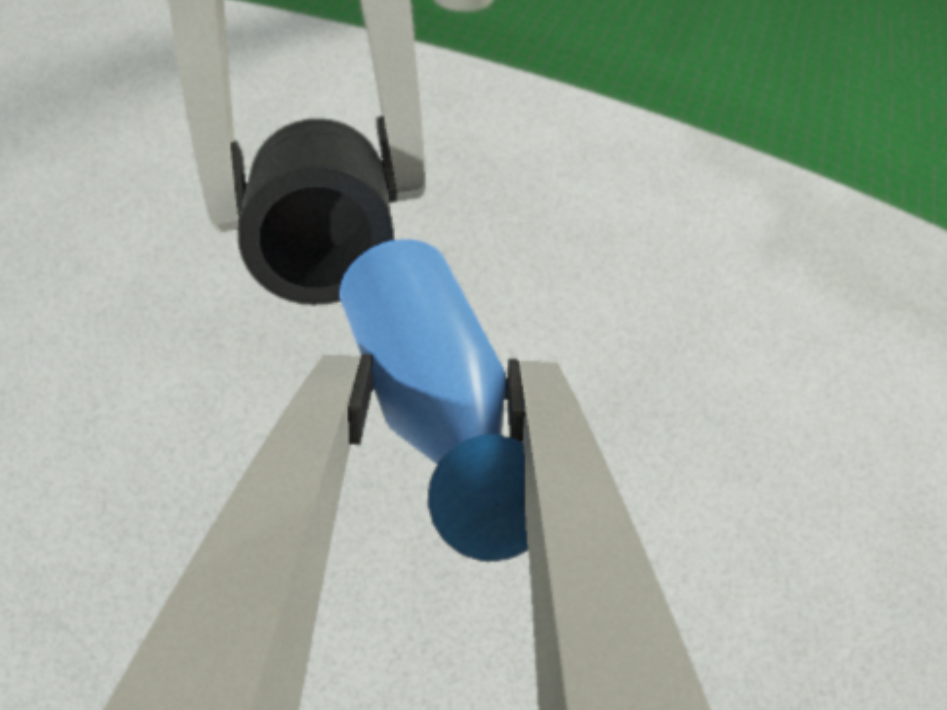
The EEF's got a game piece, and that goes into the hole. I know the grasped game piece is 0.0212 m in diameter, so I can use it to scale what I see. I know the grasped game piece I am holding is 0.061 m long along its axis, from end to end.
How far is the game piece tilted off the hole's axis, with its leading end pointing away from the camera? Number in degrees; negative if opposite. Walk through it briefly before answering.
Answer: Leading end at (394, 283)
50 mm back along its center line: (488, 492)
If it were straight, that would be at (422, 459)
The difference has a component of 48.6 px farther from the camera
At about 5.14 px/mm, that's 48.6 / 5.14 = 9.5 mm
Its rear end leans asin(9.5 / 50) = 11° that way, so its leading end points closer to the camera
Answer: -11

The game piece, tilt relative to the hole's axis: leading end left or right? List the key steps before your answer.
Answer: Leading end at (394, 283)
50 mm back along its center line: (488, 492)
If it were straight, that would be at (422, 459)
The difference has a component of 68.6 px right
At about 6.95 px/mm, that's 68.6 / 6.95 = 9.9 mm
Its rear end leans asin(9.9 / 50) = 11° that way, so its leading end points left
Answer: Left

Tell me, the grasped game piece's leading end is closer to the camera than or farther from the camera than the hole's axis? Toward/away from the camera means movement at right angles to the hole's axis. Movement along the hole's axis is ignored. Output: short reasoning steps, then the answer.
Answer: Leading end at (394, 283), hole at (315, 238)
Gap along the axis ≈ 6.6 mm
Pushed straight in, it lands at (391, 267)
Its miss has a component of 34.4 px farther from the camera
Scale that way ≈ 4.64 px/mm
Offset = 34.4 / 4.64 = 7.4 mm
Answer: Farther
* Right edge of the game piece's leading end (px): (445, 273)
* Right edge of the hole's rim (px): (371, 234)
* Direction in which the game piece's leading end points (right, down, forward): [-0.32, -0.71, 0.63]
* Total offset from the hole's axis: 16.0 mm
